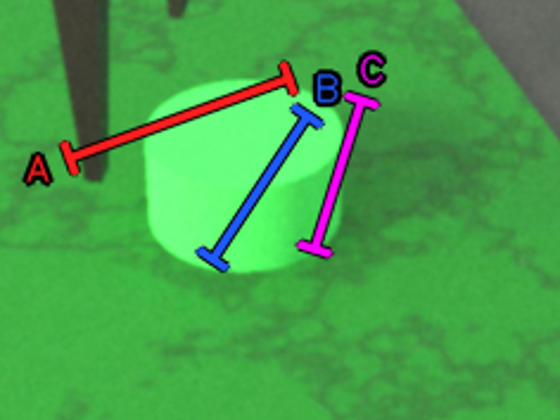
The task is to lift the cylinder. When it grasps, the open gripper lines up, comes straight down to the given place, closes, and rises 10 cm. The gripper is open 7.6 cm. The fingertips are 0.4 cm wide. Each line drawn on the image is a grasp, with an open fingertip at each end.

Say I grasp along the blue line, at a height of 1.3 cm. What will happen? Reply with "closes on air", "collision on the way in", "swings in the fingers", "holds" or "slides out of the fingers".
holds
